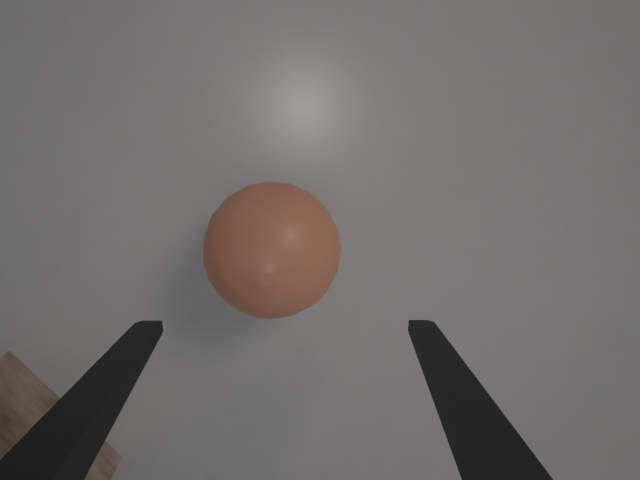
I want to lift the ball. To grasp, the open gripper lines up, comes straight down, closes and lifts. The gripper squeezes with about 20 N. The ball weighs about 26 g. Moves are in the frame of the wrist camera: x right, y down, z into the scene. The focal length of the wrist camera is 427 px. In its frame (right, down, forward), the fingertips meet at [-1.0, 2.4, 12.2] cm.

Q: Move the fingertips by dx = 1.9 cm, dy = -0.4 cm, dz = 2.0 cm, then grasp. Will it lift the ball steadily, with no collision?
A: No.
